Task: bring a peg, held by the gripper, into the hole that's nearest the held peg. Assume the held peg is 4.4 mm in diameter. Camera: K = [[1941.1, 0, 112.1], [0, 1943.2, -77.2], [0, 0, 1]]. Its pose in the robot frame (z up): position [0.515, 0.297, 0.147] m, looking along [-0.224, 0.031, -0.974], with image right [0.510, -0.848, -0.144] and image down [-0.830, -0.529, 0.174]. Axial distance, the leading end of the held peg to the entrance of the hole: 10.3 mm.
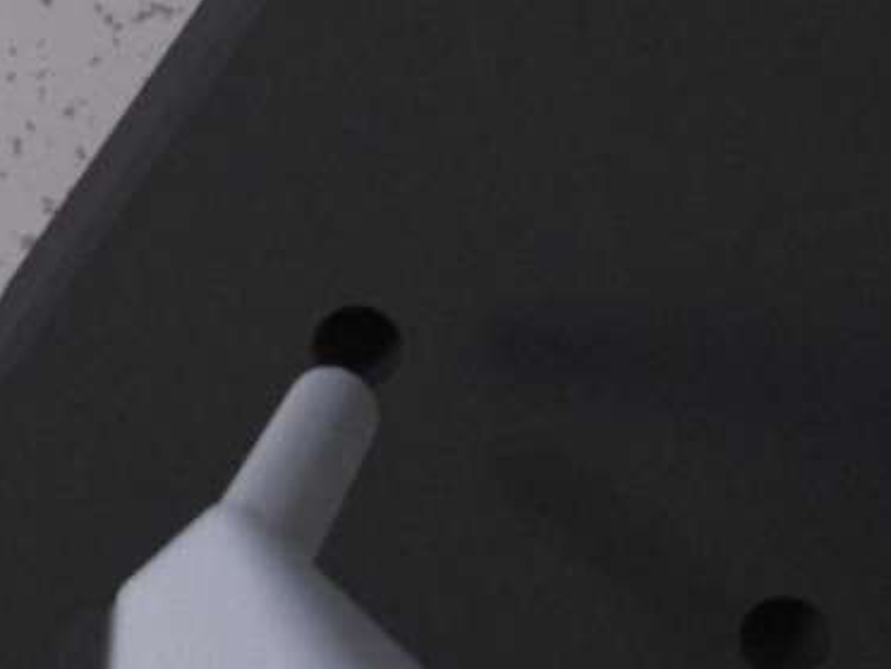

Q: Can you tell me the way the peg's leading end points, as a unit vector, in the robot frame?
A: [0.06, -0.16, -0.98]
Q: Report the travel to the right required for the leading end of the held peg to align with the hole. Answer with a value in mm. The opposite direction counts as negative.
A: 1.1
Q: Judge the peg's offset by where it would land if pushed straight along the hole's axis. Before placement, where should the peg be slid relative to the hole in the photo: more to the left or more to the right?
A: It should be slid more to the right.
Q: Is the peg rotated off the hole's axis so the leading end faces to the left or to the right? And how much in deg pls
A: right, 10°
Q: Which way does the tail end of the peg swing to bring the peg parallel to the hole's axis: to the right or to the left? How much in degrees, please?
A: right, 10°
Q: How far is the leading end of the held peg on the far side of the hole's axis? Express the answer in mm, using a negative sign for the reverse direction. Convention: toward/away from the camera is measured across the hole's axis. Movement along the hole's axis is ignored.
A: -1.1
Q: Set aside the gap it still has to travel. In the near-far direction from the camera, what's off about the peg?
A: It's too near the camera.
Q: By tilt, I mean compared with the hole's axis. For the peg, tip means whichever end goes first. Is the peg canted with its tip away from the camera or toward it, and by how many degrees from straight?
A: Tip away from the camera, 2°
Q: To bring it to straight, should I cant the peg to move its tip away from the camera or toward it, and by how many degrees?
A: Tip toward the camera, 2°
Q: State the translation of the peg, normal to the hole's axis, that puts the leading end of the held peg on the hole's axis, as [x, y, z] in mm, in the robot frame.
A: [-0.4, -1.4, 0.0]
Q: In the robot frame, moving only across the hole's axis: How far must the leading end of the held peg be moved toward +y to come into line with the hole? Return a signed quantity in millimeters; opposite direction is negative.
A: -1.4
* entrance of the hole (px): [359, 349]
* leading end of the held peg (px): [334, 409]
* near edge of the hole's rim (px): [361, 307]
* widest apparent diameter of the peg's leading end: 94 px
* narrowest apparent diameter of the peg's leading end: 83 px
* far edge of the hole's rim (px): [356, 391]
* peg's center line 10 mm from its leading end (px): [287, 494]
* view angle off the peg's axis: 24°
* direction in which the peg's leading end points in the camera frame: [0.31, -0.13, 0.94]
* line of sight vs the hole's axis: 22°
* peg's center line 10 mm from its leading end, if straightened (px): [326, 506]
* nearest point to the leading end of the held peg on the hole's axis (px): [354, 432]
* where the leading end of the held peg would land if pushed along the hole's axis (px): [340, 329]
